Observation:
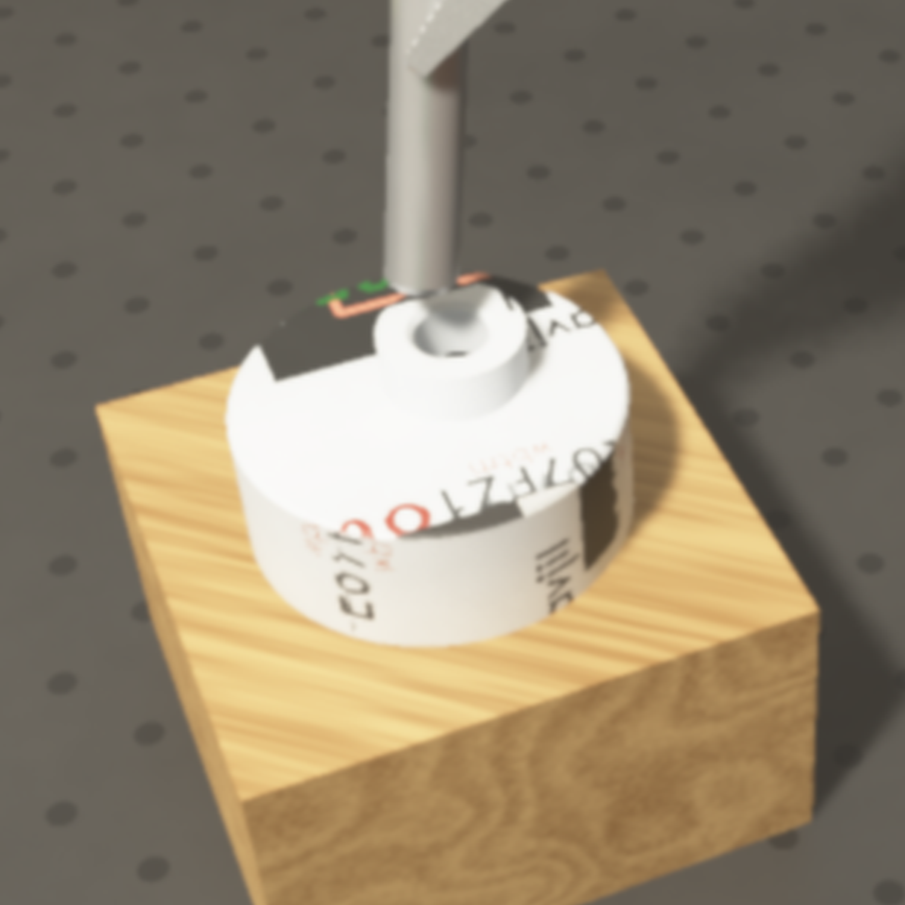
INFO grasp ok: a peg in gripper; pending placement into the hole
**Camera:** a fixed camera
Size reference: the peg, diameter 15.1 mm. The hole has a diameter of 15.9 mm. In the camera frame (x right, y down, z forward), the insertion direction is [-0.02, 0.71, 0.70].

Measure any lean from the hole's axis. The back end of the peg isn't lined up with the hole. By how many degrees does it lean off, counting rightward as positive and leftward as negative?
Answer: +8°
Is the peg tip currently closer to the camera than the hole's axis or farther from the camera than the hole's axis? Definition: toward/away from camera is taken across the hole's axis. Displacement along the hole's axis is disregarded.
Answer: Farther
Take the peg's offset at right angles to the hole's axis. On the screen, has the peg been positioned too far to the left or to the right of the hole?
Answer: It has been positioned too far to the left.
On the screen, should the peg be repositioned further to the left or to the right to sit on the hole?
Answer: It should be repositioned further to the right.
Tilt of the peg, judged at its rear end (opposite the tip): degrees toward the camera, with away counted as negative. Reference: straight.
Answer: -18°
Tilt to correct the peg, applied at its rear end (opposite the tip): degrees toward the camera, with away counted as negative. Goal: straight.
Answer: 18°
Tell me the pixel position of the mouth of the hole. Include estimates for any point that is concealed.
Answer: [450, 329]
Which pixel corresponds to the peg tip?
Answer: [421, 286]
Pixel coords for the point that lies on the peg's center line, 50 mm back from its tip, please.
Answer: [429, 44]
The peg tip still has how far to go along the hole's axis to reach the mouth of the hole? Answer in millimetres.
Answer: 11 mm
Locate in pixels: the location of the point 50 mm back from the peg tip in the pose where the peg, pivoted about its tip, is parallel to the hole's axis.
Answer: [395, 80]
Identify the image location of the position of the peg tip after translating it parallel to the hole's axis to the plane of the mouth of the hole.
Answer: [426, 326]
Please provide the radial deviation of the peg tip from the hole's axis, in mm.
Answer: 5 mm
